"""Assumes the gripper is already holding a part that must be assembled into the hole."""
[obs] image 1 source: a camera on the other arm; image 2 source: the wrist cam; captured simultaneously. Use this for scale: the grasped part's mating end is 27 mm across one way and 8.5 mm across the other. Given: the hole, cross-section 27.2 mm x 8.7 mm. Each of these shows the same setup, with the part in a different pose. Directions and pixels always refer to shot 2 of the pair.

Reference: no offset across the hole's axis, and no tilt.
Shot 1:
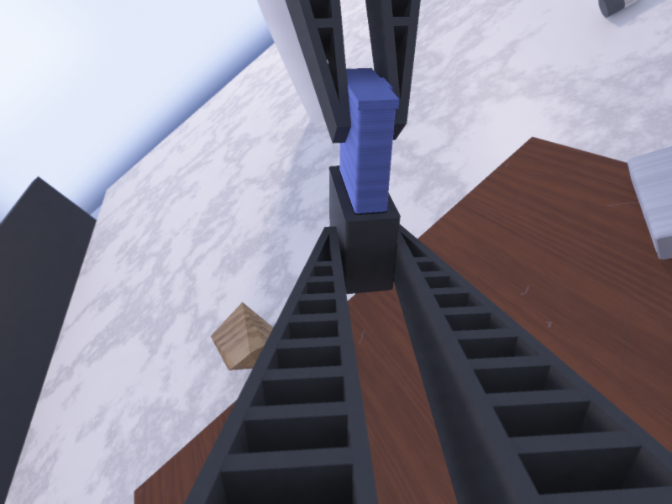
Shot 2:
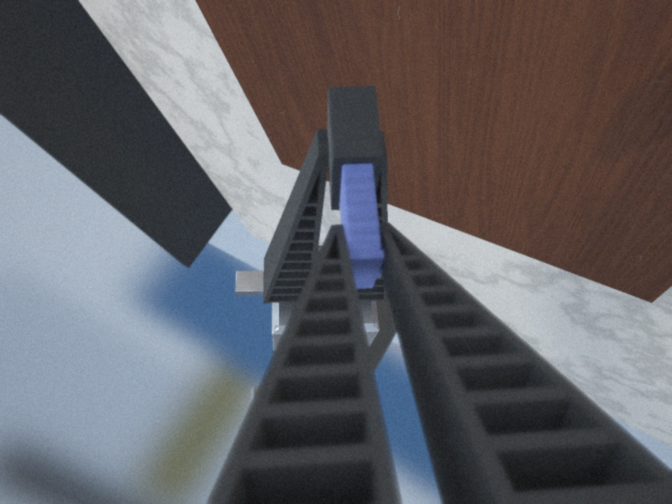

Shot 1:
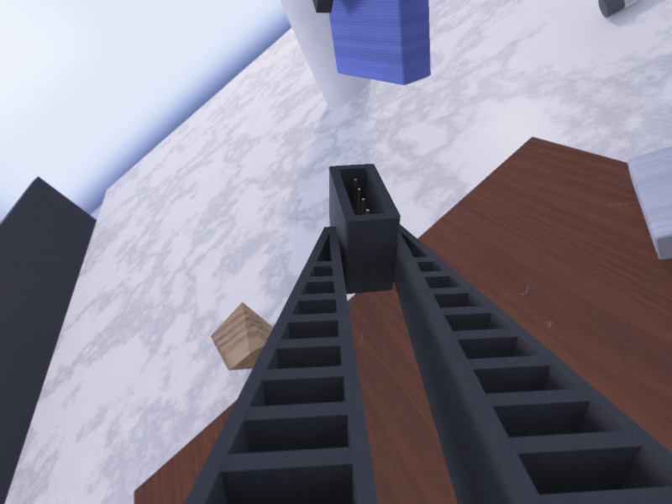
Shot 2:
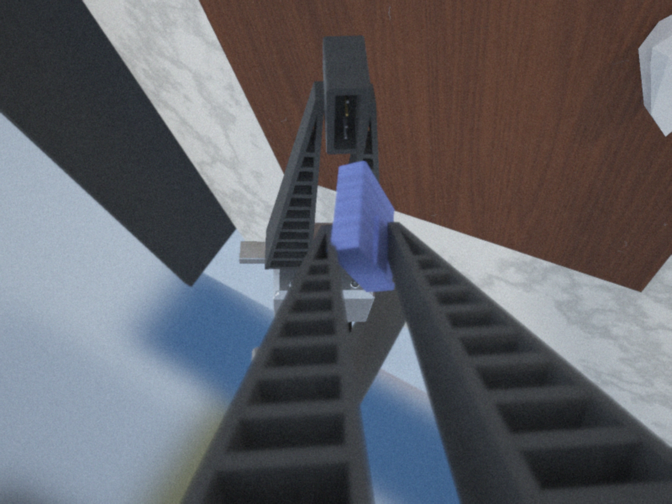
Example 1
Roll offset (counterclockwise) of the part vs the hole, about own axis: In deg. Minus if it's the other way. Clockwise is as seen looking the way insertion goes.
26.2
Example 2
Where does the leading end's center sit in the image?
x=368, y=189
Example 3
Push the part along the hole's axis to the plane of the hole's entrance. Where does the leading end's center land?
x=360, y=116
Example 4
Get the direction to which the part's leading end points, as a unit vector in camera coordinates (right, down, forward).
[0.09, -0.88, 0.46]

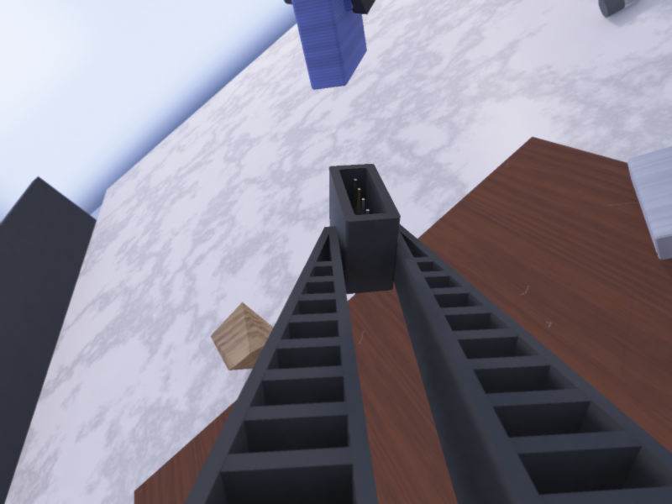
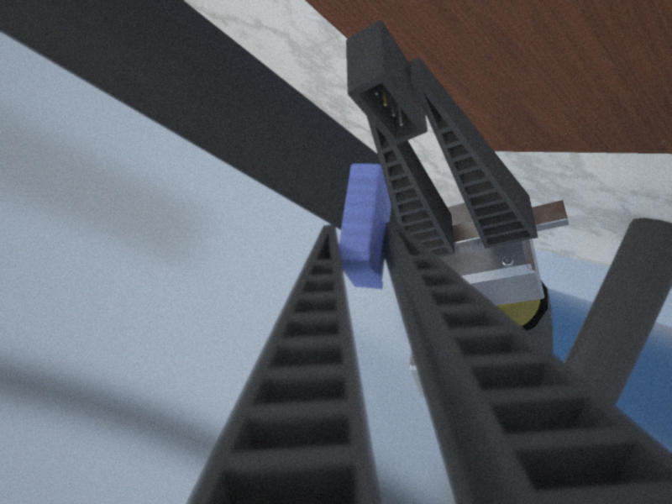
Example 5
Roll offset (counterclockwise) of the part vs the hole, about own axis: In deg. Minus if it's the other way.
-21.8
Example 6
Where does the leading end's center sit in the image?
x=372, y=186
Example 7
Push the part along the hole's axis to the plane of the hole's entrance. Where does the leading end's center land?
x=368, y=109
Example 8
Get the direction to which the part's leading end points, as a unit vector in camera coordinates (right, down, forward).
[0.15, -0.94, 0.30]

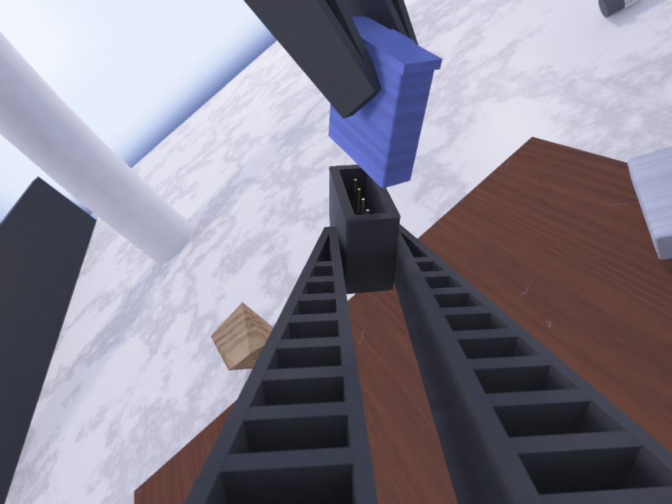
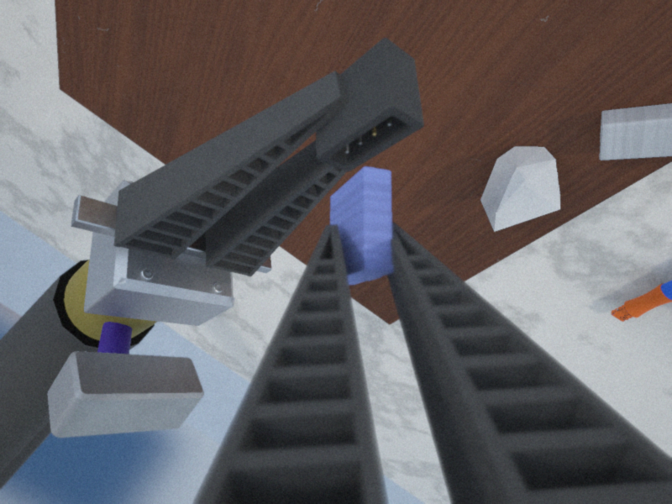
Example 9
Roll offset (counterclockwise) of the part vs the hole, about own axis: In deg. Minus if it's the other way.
20.9
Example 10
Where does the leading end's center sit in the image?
x=358, y=184
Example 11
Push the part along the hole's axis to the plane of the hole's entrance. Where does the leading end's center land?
x=355, y=150
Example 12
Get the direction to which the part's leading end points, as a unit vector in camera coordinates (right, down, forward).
[0.01, -0.98, 0.21]

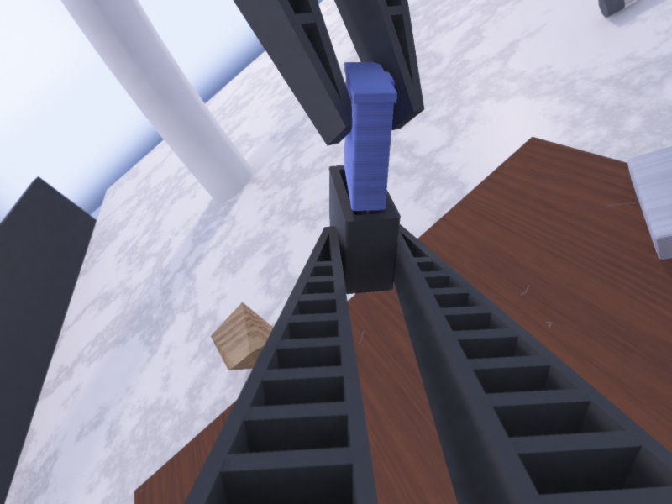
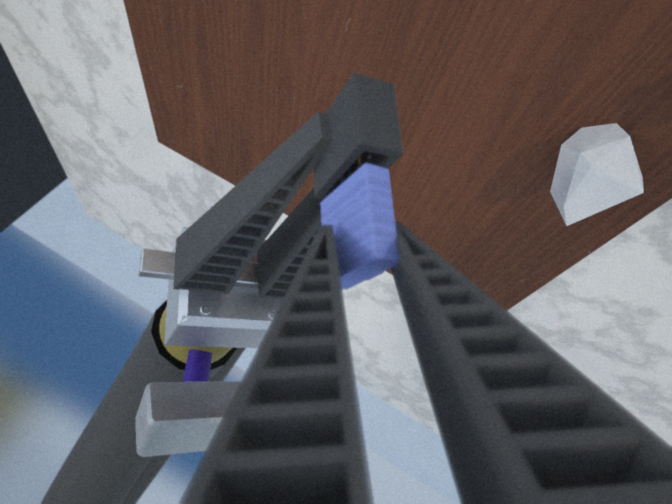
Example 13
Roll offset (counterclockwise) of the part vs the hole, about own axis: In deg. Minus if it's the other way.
-5.1
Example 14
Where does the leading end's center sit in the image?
x=352, y=186
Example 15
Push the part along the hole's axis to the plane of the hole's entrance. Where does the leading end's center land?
x=351, y=180
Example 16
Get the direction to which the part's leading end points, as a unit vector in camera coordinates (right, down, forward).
[-0.06, -0.94, 0.35]

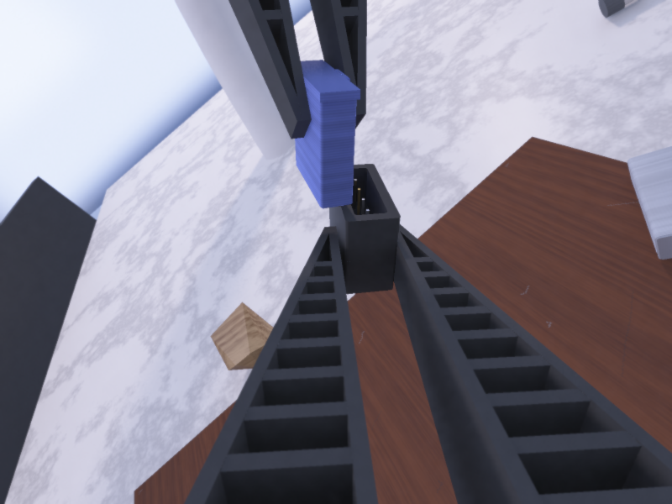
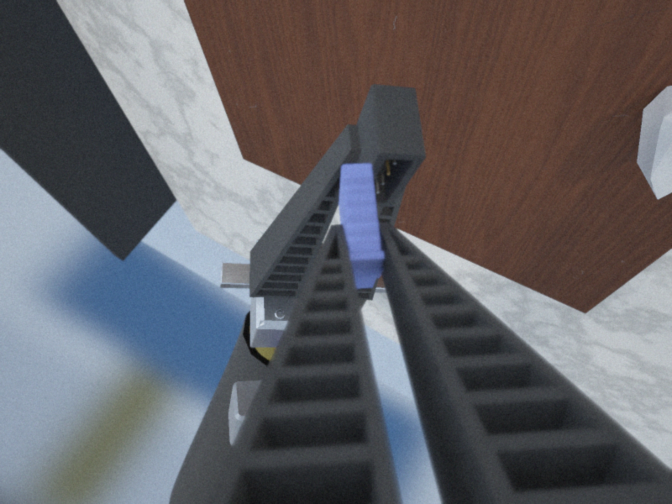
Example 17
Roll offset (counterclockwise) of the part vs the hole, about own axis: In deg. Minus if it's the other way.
9.7
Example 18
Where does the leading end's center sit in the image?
x=353, y=186
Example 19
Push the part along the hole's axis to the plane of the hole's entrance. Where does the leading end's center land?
x=353, y=180
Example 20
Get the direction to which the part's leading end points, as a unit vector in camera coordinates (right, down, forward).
[-0.07, -0.94, 0.34]
